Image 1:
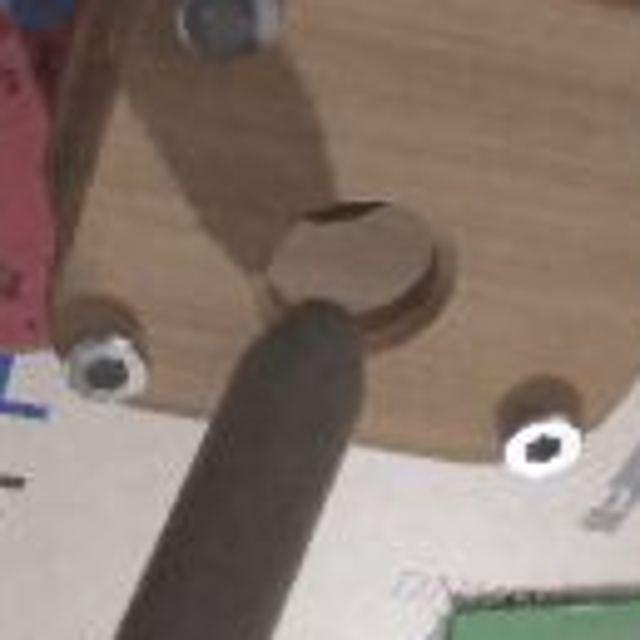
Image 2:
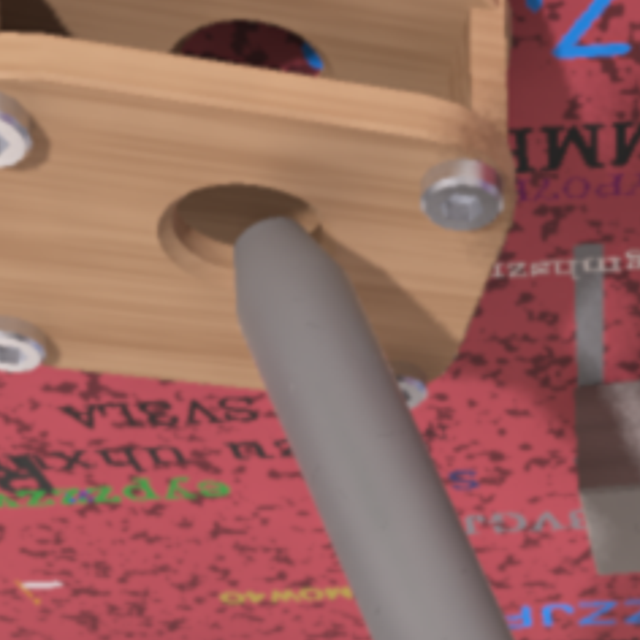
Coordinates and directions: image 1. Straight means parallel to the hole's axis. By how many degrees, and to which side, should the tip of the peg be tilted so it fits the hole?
21° to the left

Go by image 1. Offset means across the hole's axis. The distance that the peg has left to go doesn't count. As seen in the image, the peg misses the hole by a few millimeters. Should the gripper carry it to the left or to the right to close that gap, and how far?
To the right, 2.8 mm

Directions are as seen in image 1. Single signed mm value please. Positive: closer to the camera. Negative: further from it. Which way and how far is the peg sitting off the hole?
-2.1

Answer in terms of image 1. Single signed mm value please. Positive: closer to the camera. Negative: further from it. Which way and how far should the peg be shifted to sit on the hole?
2.1

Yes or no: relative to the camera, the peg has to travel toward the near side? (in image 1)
Yes
